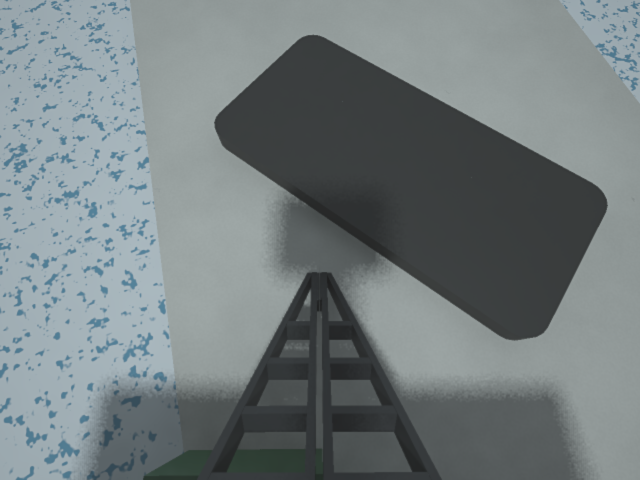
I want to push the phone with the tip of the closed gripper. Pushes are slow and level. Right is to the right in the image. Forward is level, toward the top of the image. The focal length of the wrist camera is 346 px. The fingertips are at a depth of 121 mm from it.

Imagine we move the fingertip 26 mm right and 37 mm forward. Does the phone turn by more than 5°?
No
